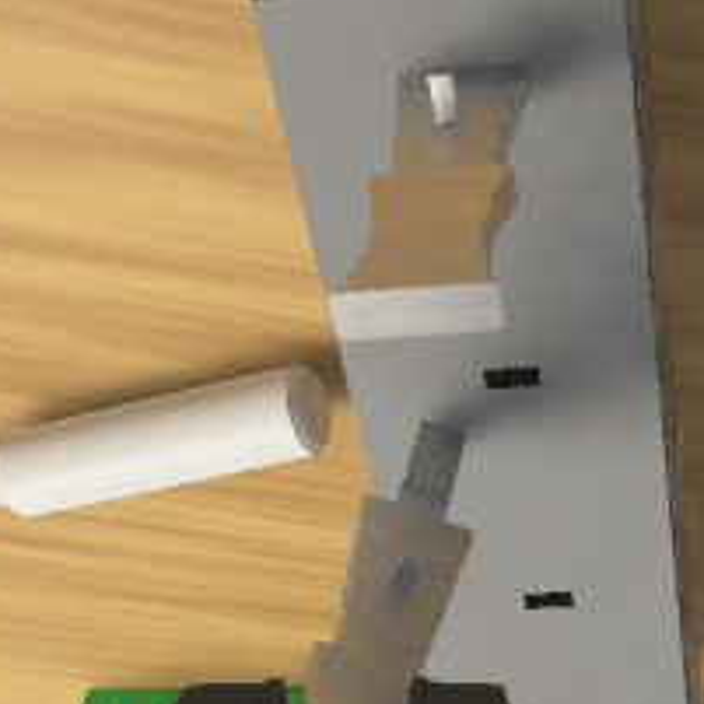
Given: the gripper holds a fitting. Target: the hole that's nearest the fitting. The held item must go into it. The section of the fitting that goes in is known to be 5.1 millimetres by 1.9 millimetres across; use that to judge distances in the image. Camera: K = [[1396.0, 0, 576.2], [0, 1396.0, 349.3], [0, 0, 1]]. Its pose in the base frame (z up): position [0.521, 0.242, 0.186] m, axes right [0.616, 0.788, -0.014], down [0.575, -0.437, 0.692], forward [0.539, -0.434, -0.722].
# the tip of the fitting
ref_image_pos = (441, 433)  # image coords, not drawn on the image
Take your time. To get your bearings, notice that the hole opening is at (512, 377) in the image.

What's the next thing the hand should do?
Swing the fitting's back end 4° to the right, pivoting on its tip. Roll it 27° anticlockwise, as seen from its back end. Move the fitting 6.5 mm to the right and 8.5 mm toward the viewer. Then guide it straight in.
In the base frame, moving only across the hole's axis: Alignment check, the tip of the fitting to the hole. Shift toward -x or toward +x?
-x
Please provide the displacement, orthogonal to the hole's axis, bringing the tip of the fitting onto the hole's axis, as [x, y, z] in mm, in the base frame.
[-1.1, 10.6, -0.8]
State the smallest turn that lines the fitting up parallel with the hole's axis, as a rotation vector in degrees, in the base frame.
[-4, 2, -1]
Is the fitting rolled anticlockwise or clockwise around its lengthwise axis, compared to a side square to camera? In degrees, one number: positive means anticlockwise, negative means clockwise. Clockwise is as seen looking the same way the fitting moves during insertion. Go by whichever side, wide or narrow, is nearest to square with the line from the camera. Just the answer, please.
-6
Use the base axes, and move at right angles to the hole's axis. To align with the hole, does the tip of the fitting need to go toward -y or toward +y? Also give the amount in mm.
+y, 10.6 mm
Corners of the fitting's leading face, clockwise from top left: (421, 419), (466, 435), (461, 447), (416, 431)
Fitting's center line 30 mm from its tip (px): (380, 648)
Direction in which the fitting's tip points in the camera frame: [0.11, -0.60, 0.80]
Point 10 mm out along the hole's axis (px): (505, 440)
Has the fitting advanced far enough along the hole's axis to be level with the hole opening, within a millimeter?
Yes
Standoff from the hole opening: 0.3 mm
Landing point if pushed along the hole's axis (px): (442, 431)
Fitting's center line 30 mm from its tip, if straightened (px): (406, 647)
